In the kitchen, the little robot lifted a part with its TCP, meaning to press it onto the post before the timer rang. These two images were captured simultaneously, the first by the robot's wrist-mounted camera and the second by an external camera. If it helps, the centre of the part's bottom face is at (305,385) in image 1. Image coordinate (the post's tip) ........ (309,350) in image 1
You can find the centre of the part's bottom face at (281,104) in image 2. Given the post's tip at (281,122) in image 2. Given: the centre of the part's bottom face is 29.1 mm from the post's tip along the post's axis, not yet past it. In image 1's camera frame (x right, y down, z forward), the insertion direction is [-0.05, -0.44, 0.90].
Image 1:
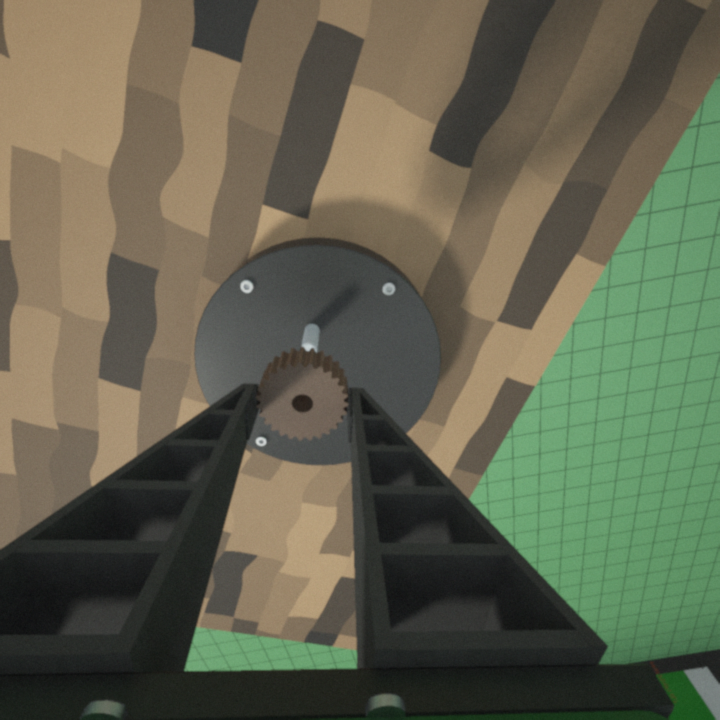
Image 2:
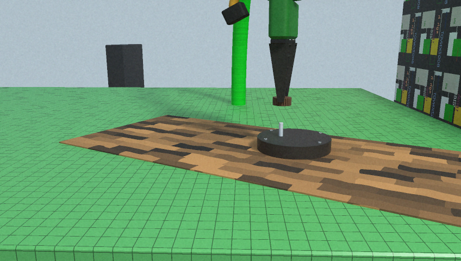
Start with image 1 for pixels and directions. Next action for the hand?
Shift the part 0.6 mm left. Then slide it straight on.
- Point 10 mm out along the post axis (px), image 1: (307,361)
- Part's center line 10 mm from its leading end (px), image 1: (303,400)
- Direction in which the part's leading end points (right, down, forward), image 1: [-0.05, -0.45, 0.89]
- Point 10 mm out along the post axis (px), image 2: (281,116)
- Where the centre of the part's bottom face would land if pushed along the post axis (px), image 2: (281,122)
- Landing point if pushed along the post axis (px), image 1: (310,351)
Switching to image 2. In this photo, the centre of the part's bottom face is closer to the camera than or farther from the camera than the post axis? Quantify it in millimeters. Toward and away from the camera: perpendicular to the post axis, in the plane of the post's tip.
0.5 mm farther
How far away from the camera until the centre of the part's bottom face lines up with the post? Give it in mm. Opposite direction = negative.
-0.5
